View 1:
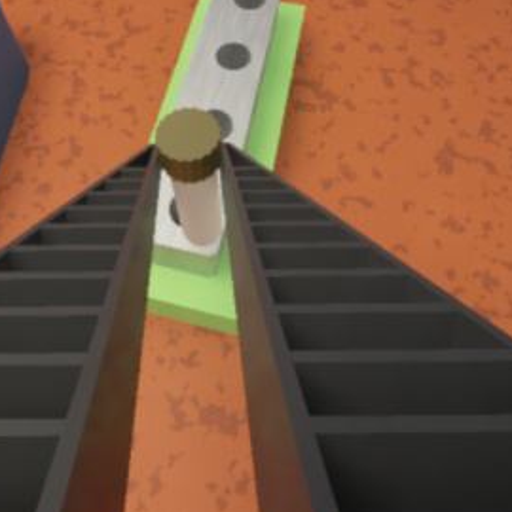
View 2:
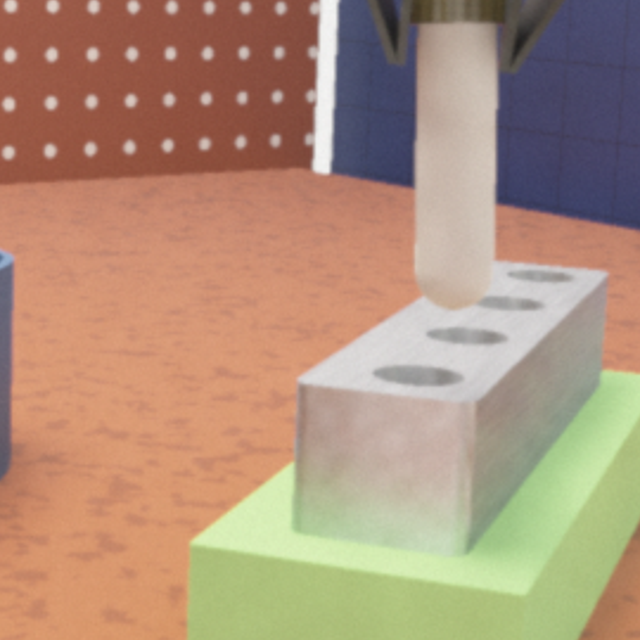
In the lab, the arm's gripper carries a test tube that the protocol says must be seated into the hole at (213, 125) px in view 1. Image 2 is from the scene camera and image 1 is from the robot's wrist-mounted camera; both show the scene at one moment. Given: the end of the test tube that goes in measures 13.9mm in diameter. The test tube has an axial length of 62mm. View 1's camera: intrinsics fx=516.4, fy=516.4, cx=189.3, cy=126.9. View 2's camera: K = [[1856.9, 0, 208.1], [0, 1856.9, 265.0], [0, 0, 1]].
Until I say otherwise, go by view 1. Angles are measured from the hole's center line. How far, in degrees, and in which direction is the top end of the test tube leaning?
2° to the left
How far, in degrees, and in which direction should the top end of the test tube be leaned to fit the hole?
2° to the right
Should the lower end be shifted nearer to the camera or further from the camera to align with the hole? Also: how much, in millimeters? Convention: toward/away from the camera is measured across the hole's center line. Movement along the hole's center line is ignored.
56.7 mm further
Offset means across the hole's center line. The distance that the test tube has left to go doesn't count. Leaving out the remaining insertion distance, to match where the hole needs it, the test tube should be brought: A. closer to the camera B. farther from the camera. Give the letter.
B
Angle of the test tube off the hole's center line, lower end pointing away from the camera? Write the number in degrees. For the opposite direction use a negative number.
-4
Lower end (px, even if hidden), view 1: [203, 234]
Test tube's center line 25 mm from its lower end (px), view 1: [197, 200]
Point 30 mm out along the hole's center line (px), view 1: [213, 83]
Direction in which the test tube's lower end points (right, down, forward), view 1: [0.09, 0.59, 0.80]
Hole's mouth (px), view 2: [467, 336]
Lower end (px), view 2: [453, 309]
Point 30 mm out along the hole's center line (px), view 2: [475, 194]
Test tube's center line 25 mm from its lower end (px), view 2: [455, 169]
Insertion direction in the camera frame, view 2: [-0.03, 0.98, 0.17]
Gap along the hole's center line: 16.5 mm
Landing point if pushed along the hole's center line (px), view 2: [448, 398]
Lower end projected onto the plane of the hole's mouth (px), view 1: [204, 250]
